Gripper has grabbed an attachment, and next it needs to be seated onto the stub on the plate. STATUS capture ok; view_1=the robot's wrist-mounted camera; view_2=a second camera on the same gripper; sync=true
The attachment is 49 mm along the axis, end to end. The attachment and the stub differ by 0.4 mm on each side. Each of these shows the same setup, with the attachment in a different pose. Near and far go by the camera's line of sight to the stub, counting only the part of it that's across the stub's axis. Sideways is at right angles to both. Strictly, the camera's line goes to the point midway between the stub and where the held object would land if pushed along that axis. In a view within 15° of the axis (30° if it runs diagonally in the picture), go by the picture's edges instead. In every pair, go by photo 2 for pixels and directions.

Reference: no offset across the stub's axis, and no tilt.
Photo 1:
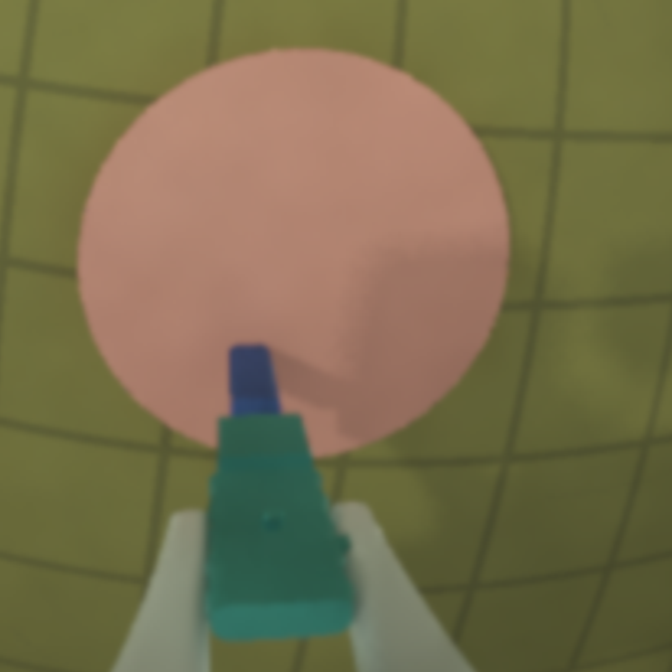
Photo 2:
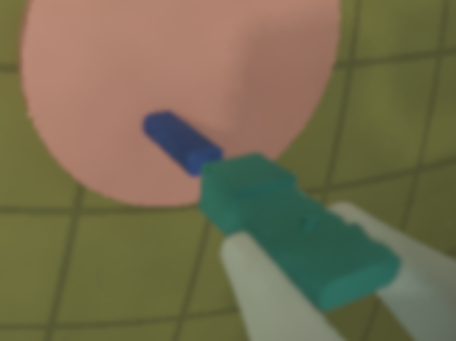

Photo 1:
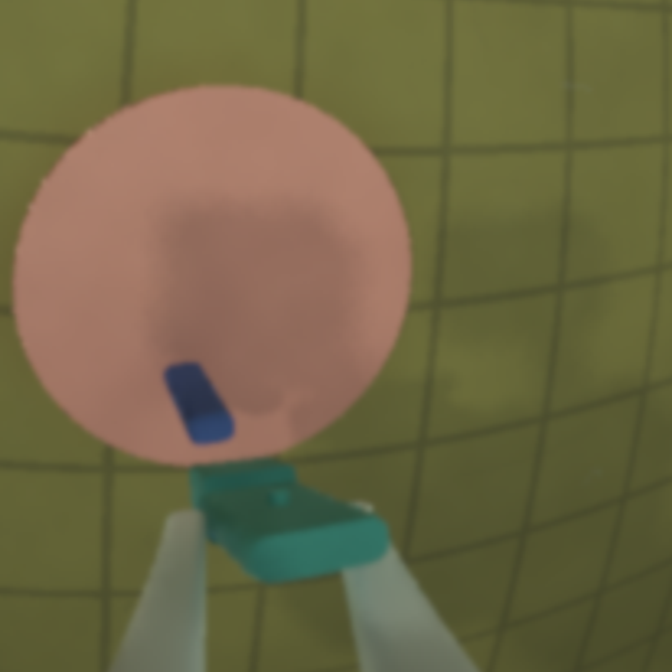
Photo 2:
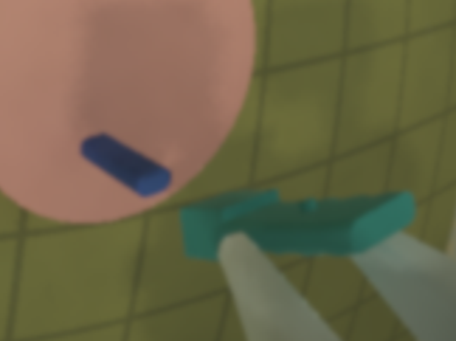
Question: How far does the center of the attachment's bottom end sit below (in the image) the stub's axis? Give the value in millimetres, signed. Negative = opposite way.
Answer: +2
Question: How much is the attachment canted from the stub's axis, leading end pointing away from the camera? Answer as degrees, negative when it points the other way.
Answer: +15
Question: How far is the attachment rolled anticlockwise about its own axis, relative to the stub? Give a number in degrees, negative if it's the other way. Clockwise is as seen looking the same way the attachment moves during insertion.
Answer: -3
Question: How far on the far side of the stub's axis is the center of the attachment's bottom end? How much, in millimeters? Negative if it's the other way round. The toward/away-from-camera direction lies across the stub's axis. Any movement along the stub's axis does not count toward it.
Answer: -1
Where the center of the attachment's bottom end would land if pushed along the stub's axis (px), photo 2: (149, 187)

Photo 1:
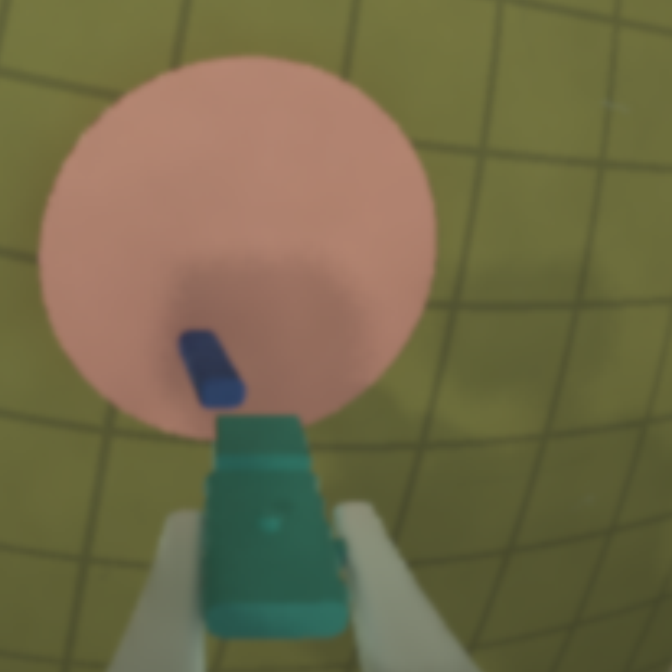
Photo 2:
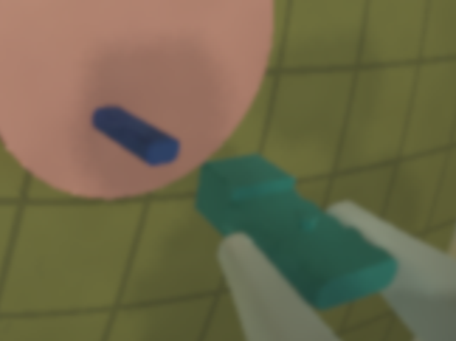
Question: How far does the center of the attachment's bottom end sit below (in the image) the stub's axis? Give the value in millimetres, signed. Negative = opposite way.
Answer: -1
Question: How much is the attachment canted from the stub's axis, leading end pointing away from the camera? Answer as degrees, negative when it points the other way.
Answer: +9
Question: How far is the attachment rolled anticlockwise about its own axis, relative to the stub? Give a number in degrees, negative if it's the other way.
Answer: 0
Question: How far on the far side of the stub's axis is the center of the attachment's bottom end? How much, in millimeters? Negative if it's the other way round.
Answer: 0
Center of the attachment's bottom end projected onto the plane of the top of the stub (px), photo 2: (169, 148)

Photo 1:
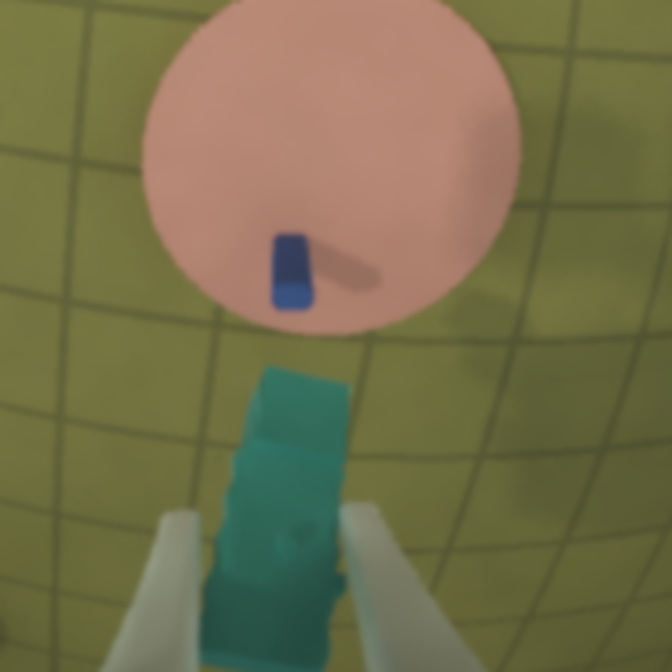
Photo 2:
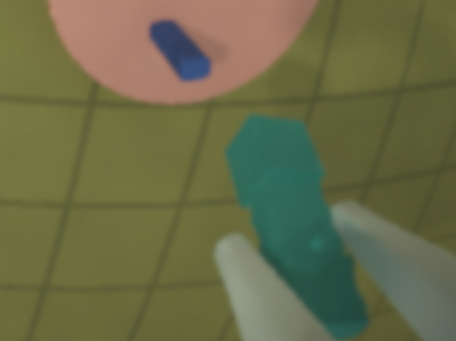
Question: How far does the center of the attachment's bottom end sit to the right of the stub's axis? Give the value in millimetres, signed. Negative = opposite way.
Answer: +2
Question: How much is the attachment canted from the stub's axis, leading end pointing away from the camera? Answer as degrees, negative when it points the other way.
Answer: -7
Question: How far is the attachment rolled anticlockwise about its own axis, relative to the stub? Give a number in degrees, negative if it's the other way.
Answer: -18
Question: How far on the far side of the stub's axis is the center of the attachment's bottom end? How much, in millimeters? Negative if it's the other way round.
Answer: -3
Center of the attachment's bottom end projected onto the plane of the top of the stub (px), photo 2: (197, 59)

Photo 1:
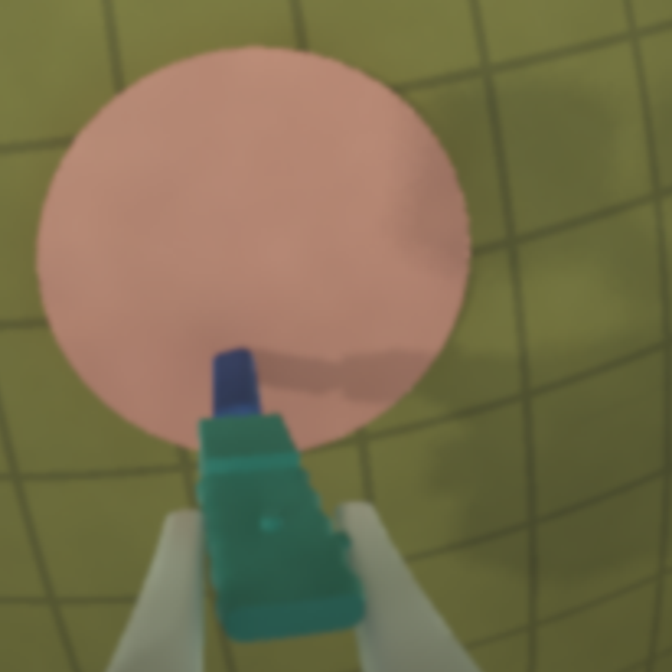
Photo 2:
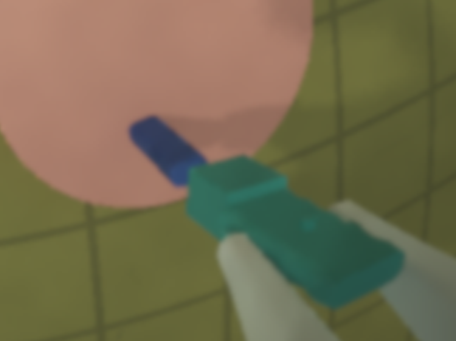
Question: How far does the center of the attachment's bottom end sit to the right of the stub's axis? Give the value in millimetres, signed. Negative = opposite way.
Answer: +2
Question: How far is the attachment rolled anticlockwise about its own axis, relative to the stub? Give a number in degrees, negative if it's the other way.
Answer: -16
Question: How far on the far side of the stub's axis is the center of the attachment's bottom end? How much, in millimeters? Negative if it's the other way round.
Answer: -2
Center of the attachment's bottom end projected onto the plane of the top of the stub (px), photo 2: (192, 163)

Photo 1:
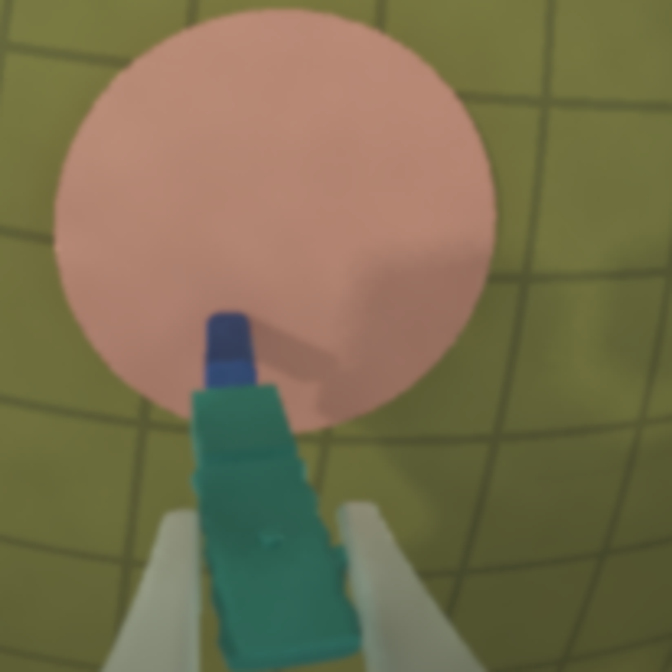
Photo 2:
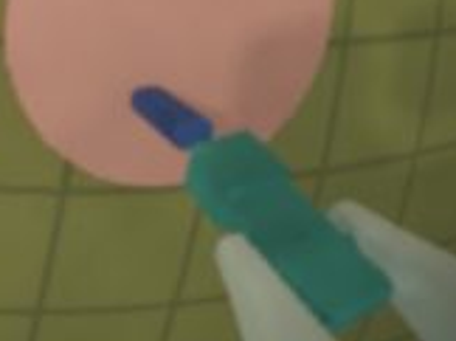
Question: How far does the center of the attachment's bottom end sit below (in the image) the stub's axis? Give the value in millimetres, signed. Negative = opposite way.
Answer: +1
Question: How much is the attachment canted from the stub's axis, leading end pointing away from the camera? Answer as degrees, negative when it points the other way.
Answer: -17
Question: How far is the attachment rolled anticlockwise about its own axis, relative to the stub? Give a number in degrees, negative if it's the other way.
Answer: 0
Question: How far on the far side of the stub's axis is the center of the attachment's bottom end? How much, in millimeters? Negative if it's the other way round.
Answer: +1
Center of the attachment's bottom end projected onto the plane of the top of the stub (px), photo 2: (196, 142)
